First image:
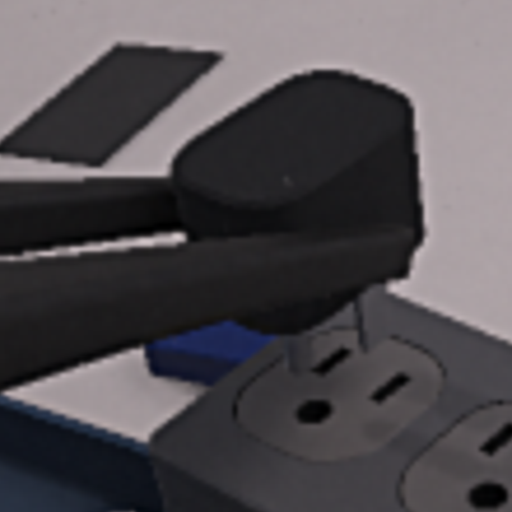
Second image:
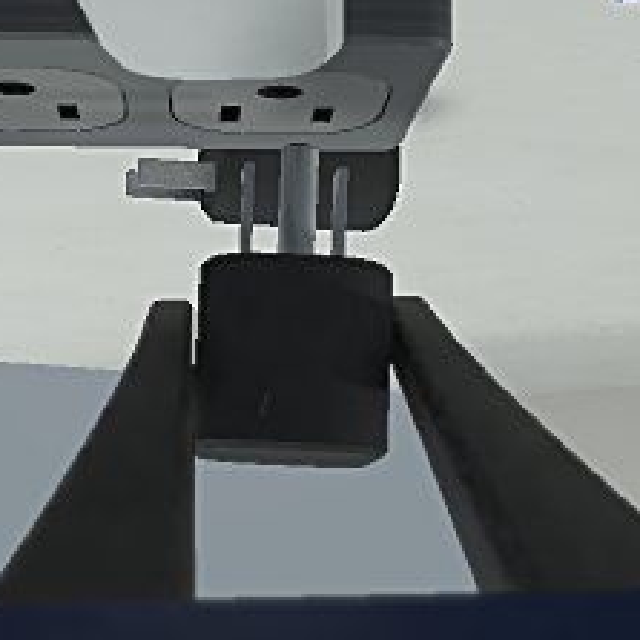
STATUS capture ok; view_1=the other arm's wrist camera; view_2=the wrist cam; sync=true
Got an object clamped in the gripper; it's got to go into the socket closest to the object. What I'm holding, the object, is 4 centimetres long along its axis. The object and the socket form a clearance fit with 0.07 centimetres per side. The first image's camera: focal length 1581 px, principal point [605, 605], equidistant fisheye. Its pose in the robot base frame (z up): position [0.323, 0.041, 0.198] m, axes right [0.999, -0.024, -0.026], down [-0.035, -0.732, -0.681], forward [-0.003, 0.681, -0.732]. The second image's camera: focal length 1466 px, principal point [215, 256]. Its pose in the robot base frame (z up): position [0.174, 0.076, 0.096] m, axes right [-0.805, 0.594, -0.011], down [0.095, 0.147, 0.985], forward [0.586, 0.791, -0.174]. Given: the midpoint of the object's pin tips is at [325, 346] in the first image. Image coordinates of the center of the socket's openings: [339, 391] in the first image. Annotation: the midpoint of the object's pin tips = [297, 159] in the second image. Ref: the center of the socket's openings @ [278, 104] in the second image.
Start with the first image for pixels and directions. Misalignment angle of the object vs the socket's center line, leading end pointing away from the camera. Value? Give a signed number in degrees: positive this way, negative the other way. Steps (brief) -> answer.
If it were straight, the object would be seen about 53° from end-on
It's seen about 51° from end-on
Its rear end leans 53 - 51 = 2° towards the camera, so its leading end points away from the camera
=> 2

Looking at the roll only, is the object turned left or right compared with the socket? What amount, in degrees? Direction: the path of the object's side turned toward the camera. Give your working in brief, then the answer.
Across its leading end, its midline runs from [290, 374] to [360, 318]
Matched to the socket, that would run from [290, 374] to [360, 318]
So it's rolled about 0°
=> 0 degrees

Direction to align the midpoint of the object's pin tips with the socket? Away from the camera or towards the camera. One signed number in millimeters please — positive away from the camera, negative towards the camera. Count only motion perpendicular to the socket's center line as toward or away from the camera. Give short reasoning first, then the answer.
The first image: leading end at [325, 346], socket at [339, 391]
The second image: leading end at [297, 159], socket at [278, 104]
Let g be the gap along the axis, d the offset away from the first image's camera, and s the offset to the right in the first image
s ≈ -0.8 mm
In the first image it looks 7.4 mm out along the axis: 0.78 g + 0.62 d = 7.4
In the second image it looks 2.6 mm across the axis (right is positive): 0.72 d - 0.69 s = 2.6
Solving: g = 7.2 mm, d = 2.8 mm
=> -2.8
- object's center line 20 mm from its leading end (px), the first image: [309, 243]
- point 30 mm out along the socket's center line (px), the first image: [312, 234]
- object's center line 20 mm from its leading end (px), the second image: [291, 305]
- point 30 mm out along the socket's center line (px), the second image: [277, 325]
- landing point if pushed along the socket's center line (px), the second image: [297, 107]
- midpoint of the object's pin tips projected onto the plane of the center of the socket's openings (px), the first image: [332, 381]
